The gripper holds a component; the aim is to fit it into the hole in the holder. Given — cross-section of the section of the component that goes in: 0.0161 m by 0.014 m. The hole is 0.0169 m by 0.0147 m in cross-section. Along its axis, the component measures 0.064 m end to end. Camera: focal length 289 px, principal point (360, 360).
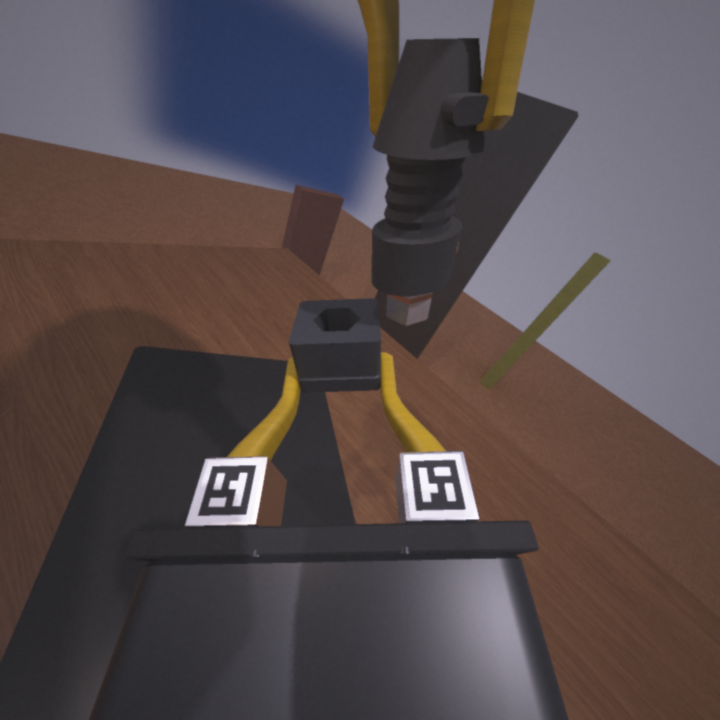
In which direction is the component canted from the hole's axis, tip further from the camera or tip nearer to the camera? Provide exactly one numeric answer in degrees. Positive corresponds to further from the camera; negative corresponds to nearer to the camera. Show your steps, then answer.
If it were straight, the component would be seen about 58° from end-on
It's seen about 52° from end-on
Its rear end leans 58 - 52 = 6° nearer to the camera, so its tip points further from the camera
Answer: 6
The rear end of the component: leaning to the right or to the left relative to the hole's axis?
right
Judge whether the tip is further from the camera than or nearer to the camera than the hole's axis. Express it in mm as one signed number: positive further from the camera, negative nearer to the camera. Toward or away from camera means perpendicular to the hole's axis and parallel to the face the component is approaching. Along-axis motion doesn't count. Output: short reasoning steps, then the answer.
Tip at (406, 311), hole at (336, 319)
Gap along the axis ≈ 1.0 mm
Pushed straight in, it lands at (406, 314)
Its miss has a component of 3.6 px further from the camera
Scale that way ≈ 1.55 px/mm
Offset = 3.6 / 1.55 = 2.3 mm
Answer: 2.3
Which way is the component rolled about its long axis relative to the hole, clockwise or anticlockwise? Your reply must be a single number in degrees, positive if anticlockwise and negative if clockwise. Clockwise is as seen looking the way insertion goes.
23
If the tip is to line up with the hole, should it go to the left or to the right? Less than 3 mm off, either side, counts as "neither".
left
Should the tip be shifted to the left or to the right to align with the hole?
left
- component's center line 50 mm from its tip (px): (429, 133)
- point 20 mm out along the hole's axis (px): (330, 263)
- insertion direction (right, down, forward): [0.04, 0.75, 0.66]
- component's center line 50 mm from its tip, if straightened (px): (420, 130)
